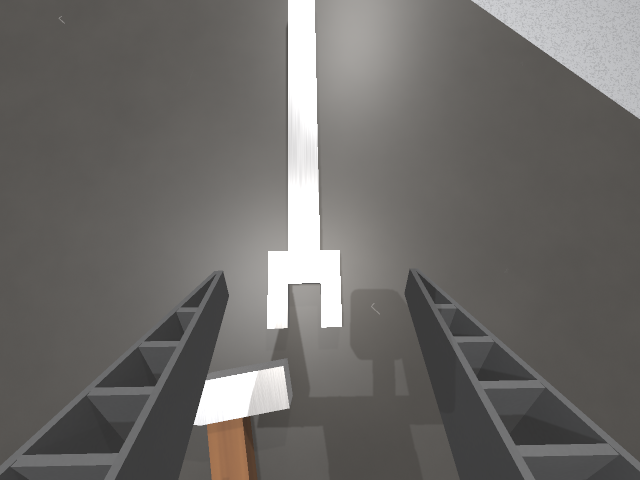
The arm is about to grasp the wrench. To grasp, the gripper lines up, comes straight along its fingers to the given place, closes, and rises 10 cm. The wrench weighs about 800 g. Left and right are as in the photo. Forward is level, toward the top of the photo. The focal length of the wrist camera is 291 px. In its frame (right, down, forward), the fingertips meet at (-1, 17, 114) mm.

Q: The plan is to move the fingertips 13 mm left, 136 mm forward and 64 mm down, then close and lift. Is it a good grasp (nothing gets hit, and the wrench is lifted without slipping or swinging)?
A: No.
